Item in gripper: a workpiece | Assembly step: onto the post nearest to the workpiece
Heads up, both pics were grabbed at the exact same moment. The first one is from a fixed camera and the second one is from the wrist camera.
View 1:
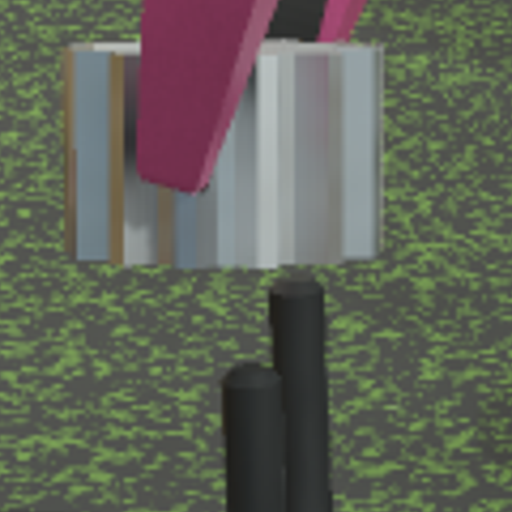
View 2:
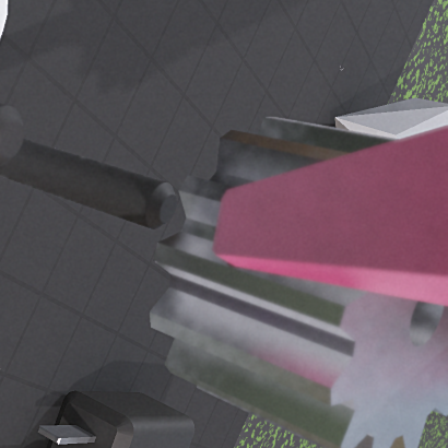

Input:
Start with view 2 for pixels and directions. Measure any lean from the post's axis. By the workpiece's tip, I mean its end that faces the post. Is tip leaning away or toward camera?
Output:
away

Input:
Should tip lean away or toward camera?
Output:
toward

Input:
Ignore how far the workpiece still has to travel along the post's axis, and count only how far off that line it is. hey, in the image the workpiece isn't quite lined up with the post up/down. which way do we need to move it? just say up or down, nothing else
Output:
up

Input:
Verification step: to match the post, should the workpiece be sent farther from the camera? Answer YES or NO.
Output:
YES

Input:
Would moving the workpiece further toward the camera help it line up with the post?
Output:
No
